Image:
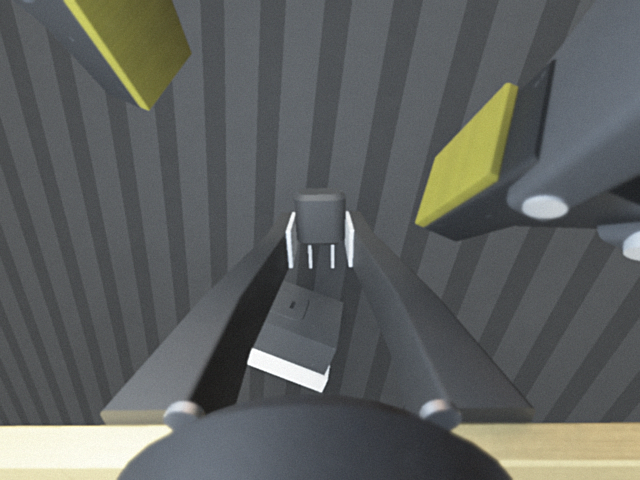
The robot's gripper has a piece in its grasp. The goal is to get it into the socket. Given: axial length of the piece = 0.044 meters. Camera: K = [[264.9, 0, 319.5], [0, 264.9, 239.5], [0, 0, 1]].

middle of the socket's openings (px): (283, 301)
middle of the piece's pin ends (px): (321, 265)
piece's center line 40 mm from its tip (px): (320, 199)
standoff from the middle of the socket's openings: 29.2 mm
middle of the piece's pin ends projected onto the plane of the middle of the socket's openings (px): (307, 304)
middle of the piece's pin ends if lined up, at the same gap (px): (295, 261)
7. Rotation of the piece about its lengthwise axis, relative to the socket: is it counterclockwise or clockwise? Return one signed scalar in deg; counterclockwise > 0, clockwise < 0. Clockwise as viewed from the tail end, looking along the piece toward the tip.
9.4
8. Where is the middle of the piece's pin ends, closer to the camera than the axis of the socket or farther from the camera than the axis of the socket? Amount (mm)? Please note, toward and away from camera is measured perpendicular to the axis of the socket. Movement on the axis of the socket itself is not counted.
farther, 4.8 mm
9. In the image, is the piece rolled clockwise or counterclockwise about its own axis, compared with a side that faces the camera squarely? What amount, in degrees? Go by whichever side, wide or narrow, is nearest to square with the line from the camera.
clockwise, 1.0 degrees
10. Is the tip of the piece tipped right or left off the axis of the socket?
right
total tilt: 18.9 degrees
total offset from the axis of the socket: 15.9 mm
